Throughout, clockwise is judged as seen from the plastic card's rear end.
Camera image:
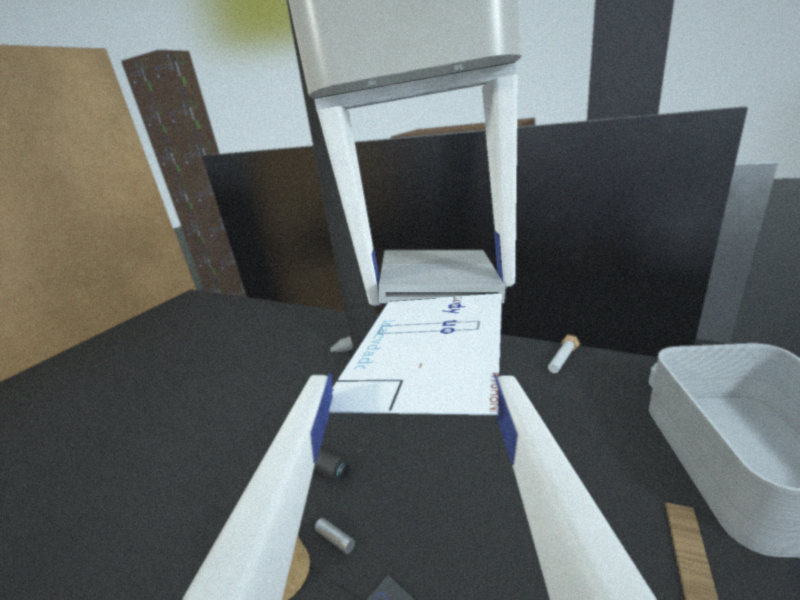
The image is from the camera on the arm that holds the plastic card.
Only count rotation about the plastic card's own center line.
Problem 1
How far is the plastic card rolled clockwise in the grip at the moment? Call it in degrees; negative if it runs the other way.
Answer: -10
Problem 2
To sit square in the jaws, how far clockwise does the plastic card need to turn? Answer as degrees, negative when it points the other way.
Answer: 10
